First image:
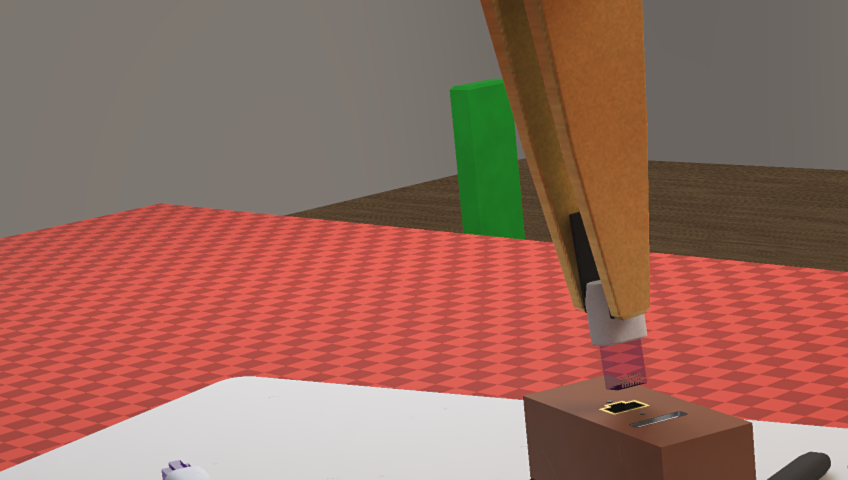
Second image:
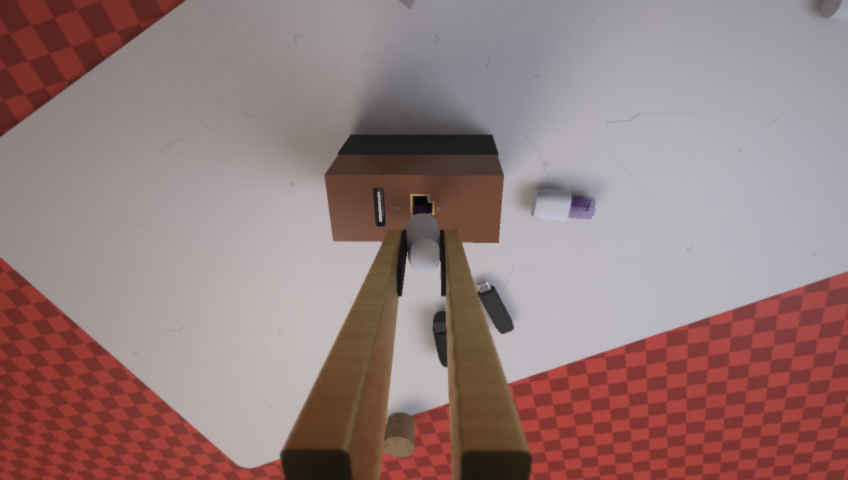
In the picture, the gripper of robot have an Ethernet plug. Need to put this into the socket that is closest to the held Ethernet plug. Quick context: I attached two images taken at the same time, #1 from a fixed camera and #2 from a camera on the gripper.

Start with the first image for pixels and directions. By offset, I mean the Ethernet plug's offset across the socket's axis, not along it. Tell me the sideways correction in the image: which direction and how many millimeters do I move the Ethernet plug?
Left, 1.2 mm
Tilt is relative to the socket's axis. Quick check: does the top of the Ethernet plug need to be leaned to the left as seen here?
No.
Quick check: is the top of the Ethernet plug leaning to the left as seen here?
Yes.
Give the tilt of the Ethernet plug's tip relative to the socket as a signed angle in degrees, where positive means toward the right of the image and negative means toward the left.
+4°
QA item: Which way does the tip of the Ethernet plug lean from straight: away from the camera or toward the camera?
The tip leans 6° toward the camera.
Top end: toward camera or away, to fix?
toward
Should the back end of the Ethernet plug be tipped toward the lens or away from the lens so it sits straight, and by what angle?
Toward the lens, 6°
